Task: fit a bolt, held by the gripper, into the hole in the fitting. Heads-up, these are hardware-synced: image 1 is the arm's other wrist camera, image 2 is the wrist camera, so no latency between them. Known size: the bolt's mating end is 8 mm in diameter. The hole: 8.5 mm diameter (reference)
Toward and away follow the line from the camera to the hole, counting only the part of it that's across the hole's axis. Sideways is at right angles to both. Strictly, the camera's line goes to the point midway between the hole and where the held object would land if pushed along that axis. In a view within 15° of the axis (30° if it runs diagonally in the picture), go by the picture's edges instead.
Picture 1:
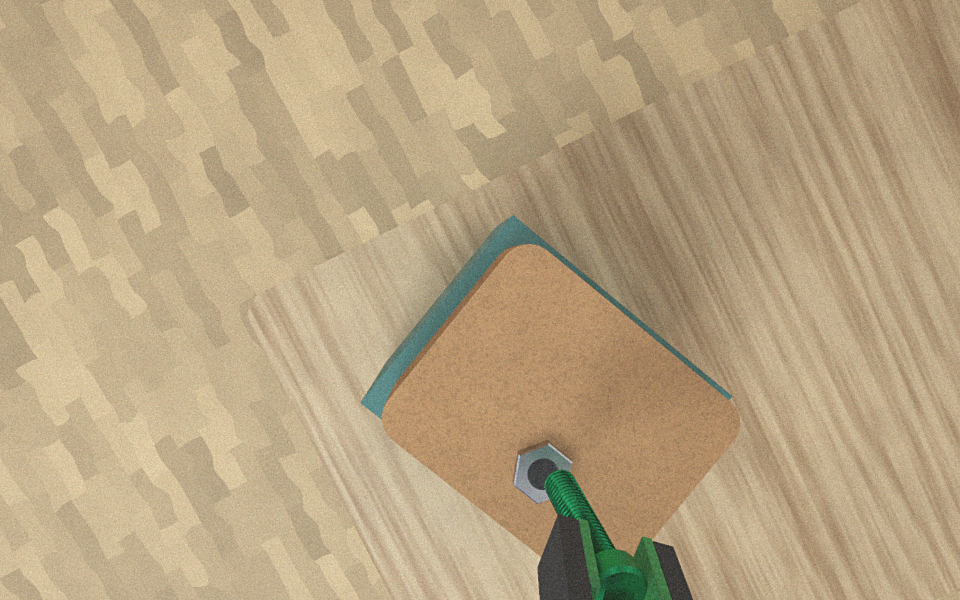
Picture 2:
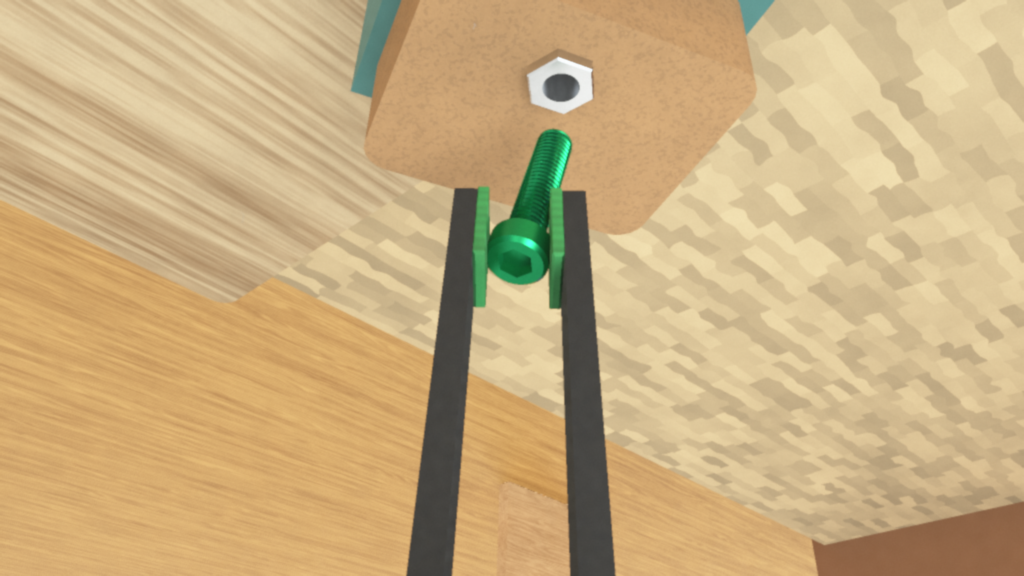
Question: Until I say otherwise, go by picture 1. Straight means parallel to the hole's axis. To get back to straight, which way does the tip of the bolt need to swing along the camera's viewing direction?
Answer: Away from the camera
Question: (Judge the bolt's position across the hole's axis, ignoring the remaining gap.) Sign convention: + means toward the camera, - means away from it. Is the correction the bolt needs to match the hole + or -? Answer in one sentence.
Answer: The correction is -.
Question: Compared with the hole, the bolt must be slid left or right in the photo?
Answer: Left
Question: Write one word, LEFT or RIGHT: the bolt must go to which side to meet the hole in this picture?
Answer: LEFT
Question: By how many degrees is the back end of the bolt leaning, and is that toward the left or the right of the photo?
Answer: 2°, toward the right.
